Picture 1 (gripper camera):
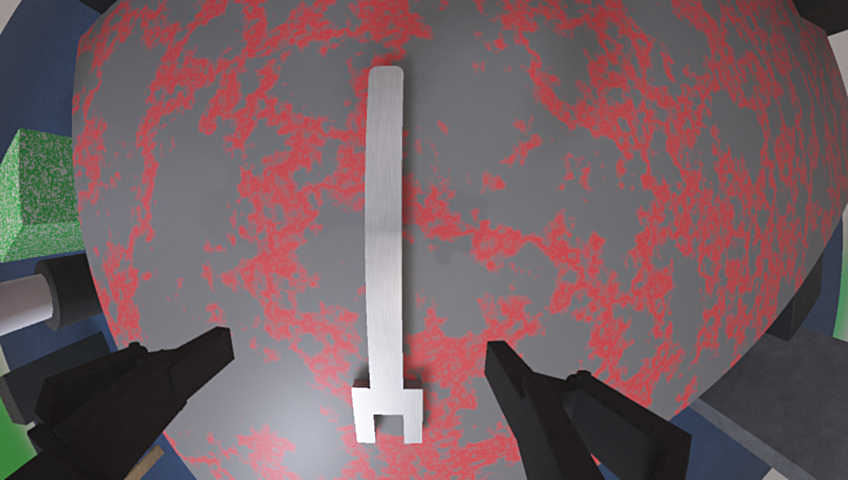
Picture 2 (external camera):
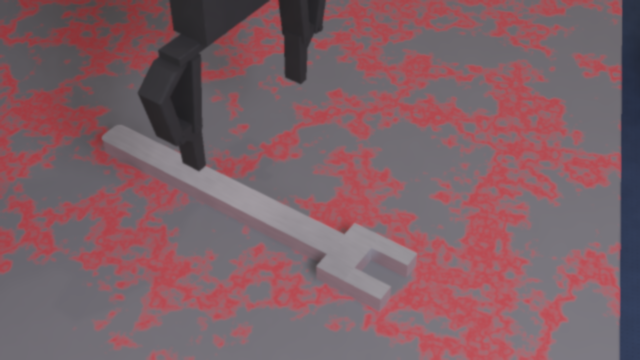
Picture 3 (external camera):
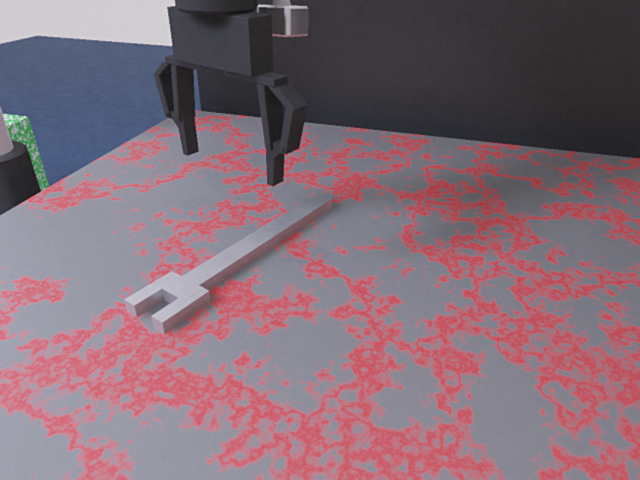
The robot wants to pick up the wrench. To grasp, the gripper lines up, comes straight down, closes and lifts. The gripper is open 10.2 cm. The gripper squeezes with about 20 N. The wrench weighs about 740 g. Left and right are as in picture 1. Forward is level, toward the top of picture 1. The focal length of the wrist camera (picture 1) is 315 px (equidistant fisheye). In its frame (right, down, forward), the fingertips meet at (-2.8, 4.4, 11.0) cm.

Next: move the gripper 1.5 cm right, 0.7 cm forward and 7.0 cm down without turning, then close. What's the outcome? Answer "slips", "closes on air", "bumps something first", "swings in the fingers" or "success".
closes on air
